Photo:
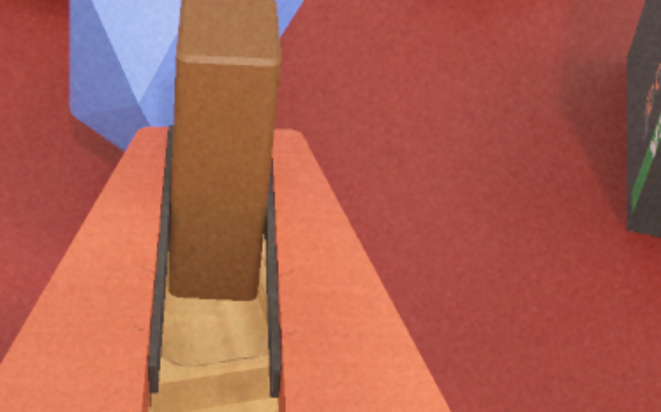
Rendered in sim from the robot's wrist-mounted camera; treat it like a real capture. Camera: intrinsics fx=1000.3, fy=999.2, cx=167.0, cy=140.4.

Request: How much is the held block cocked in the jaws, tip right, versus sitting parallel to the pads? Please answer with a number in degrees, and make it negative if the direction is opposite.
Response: -2
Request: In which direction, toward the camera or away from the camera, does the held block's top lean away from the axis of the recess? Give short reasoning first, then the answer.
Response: Tip at [213, 259]
30 mm back along its center line: [228, 34]
If it were straight, that would be at [217, 45]
The difference has a component of 12.0 px away from the camera
At about 5.43 px/mm, that's 12.0 / 5.43 = 2.2 mm
Its top leans asin(2.2 / 30) = 4° that way, so its tip points toward the camera
So: Away
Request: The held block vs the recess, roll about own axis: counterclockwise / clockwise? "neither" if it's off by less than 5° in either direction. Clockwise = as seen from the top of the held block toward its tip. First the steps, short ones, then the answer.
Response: Across its tip, its midline runs from [174, 257] to [252, 261]
Matched to the recess, that would run from [175, 263] to [250, 255]
So it's rolled about 14° clockwise
So: Clockwise
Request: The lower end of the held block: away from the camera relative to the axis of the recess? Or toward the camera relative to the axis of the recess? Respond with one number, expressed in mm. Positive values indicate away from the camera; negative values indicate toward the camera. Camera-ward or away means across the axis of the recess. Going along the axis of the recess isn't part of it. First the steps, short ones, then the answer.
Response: Tip at [213, 259], recess at [210, 295]
Gap along the axis ≈ 7.5 mm
Pushed straight in, it lands at [212, 302]
Its miss has a component of 7.0 px toward the camera
Scale that way ≈ 6.06 px/mm
Offset = 7.0 / 6.06 = 1.2 mm
So: -1.2
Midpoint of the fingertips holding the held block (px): [219, 139]
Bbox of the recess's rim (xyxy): [141, 235, 286, 363]
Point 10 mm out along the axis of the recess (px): [211, 236]
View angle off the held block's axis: 49°
